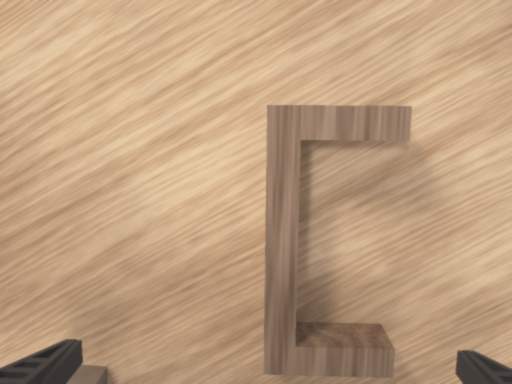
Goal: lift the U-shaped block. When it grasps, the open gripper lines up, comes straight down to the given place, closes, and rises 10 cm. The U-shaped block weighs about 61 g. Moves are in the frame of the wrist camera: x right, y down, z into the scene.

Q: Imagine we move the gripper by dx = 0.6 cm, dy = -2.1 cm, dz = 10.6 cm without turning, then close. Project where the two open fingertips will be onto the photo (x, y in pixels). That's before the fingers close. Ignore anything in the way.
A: (176, 236) and (370, 240)

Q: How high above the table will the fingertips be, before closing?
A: 0.6 cm

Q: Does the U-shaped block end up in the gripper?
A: Yes

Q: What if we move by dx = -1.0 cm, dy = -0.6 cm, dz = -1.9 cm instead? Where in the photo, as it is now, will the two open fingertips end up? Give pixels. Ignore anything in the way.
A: (4, 355) and (450, 368)

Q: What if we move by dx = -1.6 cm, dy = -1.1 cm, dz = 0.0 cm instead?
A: (24, 311) and (395, 321)
